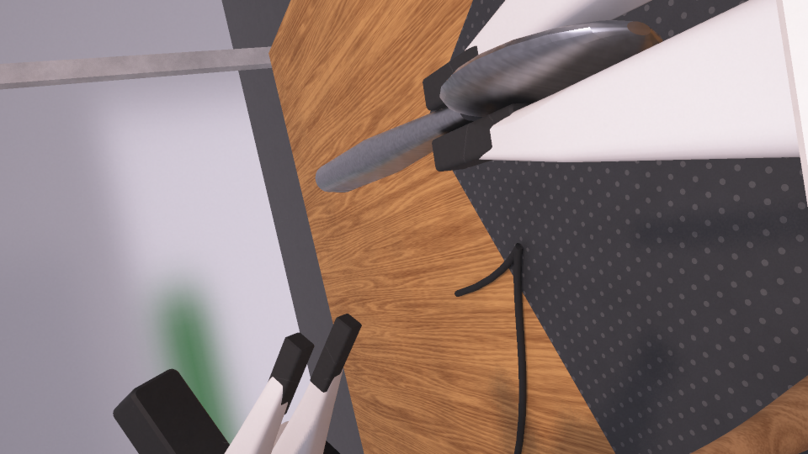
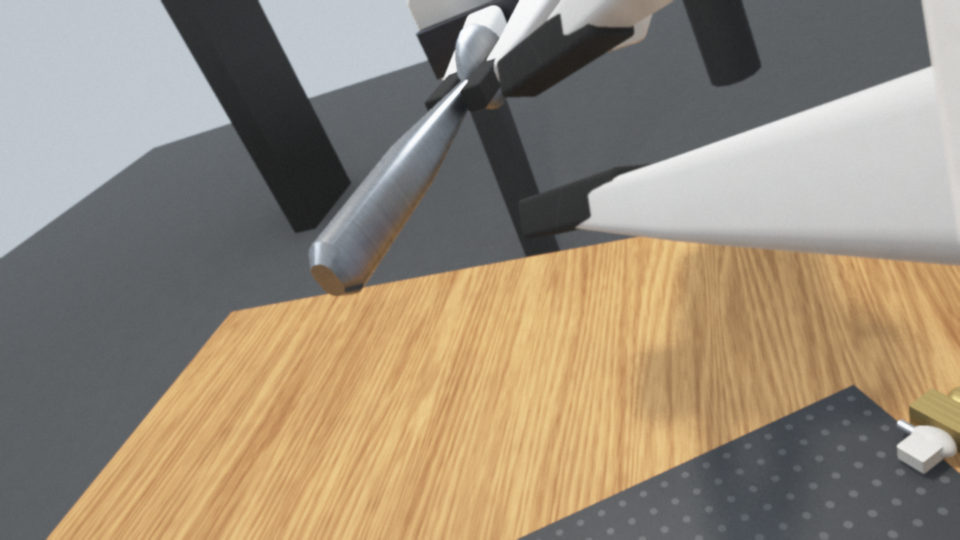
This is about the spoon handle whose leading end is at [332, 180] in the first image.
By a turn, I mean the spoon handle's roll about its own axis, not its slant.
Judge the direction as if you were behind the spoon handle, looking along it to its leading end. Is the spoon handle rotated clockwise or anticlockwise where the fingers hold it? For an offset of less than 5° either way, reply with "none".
clockwise

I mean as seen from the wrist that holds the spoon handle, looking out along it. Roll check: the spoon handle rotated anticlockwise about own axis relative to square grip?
no

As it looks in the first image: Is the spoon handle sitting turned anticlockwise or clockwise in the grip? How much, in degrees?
clockwise, 7.9°

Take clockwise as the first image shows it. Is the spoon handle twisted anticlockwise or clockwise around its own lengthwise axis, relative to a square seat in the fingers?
clockwise
